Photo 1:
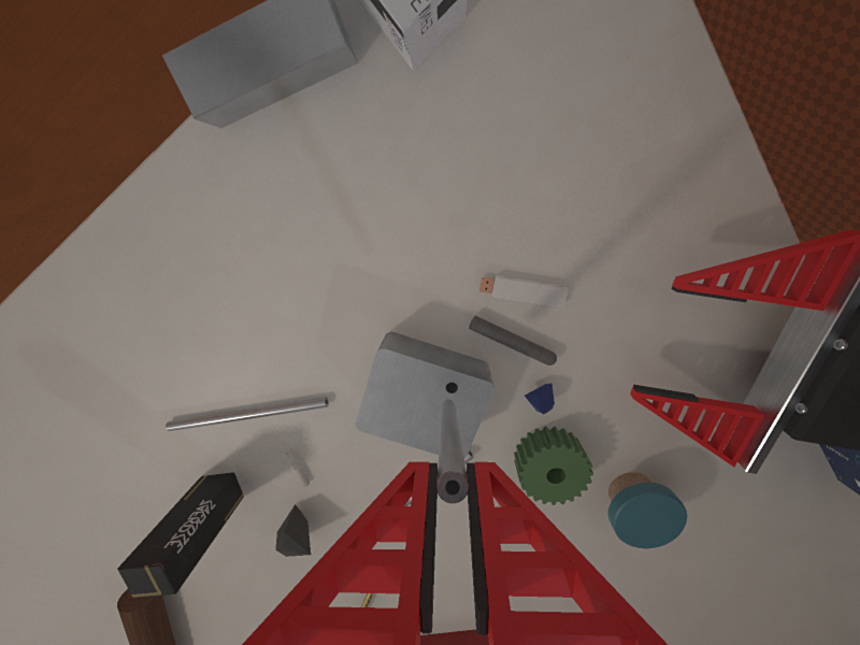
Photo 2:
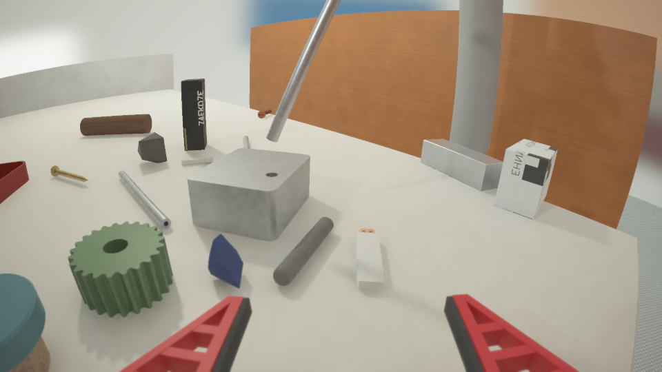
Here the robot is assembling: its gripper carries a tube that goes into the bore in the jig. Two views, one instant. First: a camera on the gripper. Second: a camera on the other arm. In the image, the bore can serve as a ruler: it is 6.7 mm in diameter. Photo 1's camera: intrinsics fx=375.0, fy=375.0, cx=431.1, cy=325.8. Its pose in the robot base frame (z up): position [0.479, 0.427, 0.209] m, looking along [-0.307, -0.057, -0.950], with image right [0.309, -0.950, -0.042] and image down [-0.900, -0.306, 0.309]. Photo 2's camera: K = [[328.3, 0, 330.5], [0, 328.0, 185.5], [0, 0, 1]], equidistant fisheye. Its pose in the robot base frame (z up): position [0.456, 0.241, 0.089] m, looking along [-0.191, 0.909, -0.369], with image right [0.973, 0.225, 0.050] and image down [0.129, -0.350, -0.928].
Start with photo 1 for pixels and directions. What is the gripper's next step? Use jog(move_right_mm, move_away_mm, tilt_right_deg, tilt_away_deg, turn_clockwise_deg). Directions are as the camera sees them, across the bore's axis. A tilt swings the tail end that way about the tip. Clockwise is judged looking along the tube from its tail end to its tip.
jog(1.6, 0.0, -1, 21, 0)
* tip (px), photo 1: [448, 406]
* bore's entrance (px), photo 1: [451, 387]
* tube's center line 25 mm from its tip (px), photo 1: [449, 415]
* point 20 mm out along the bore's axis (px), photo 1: [452, 407]
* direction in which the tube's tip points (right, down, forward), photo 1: [0.04, 0.06, 1.00]
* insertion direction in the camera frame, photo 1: [0.04, -0.31, 0.95]
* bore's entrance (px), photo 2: [271, 174]
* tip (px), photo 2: [271, 139]
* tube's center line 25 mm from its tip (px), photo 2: [290, 95]
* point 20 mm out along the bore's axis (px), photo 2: [271, 138]
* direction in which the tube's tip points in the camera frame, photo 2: [-0.41, 0.86, 0.31]
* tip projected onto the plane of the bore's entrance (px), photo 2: [272, 173]
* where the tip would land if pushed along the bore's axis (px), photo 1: [448, 387]
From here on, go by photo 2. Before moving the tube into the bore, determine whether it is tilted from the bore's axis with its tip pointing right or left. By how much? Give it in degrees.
left, 21°
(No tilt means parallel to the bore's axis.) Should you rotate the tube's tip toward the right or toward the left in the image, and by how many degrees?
Toward the right, 21°
